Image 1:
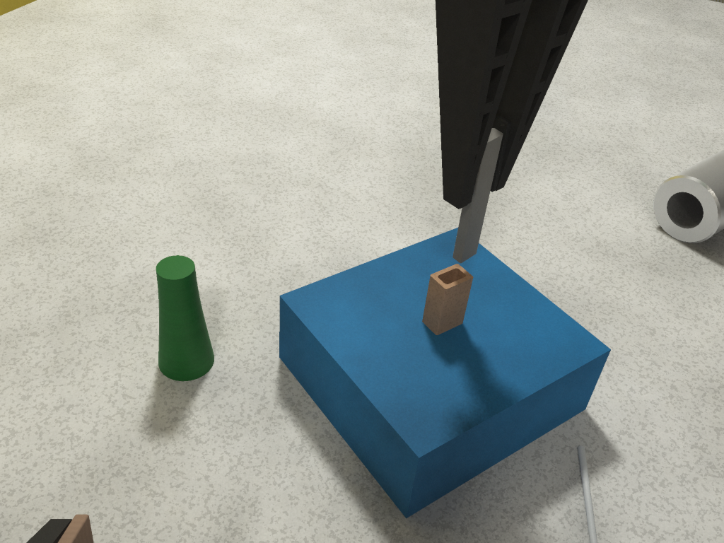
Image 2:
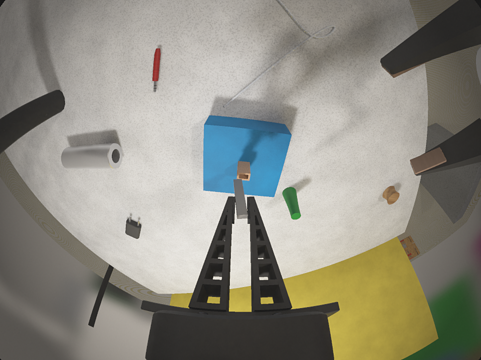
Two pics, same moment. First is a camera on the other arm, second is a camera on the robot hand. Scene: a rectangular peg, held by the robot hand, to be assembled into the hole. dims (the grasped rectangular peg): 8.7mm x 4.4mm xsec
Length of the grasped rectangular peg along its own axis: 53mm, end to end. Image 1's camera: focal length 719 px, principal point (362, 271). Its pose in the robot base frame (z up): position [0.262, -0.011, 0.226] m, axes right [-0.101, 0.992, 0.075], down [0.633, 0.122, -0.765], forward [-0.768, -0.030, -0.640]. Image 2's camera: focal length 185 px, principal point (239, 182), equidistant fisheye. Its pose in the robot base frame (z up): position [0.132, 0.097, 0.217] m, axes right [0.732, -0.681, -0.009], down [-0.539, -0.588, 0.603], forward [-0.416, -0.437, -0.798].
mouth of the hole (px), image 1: (451, 276)
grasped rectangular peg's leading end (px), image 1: (464, 255)
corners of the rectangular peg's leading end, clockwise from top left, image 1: (451, 256), (468, 246), (477, 253), (460, 263)
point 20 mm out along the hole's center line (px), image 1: (460, 232)
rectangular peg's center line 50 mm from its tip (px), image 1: (487, 142)
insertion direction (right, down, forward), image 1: [-0.07, 0.76, 0.64]
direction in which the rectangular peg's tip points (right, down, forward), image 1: [-0.05, 0.69, 0.72]
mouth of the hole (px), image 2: (243, 176)
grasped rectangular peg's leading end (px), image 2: (237, 180)
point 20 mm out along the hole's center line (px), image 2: (243, 188)
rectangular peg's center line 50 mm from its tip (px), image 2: (242, 214)
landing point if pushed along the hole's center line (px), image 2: (237, 177)
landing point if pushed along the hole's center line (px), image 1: (461, 268)

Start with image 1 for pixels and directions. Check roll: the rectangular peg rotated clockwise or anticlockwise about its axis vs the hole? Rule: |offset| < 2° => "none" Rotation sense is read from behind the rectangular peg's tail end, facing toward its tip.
anticlockwise

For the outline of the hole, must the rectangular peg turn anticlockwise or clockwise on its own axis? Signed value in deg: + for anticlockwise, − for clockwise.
-7

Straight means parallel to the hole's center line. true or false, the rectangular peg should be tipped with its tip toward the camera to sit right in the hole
true

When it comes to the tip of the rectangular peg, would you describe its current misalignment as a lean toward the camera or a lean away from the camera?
Away

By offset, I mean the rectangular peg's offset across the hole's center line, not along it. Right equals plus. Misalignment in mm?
2.9 mm

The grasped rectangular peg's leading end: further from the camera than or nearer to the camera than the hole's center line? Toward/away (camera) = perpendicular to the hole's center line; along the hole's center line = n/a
further

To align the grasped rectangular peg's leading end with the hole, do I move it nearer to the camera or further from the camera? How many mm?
nearer, 5.4 mm

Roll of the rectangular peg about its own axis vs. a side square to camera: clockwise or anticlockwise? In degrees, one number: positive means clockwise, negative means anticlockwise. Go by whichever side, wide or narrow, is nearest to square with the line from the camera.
35

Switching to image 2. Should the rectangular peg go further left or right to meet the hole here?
right

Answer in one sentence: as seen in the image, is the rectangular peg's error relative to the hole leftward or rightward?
Its error is leftward.

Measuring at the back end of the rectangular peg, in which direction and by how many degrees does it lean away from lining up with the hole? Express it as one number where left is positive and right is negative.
-5°

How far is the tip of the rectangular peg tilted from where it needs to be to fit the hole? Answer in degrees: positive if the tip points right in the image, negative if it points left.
-5°
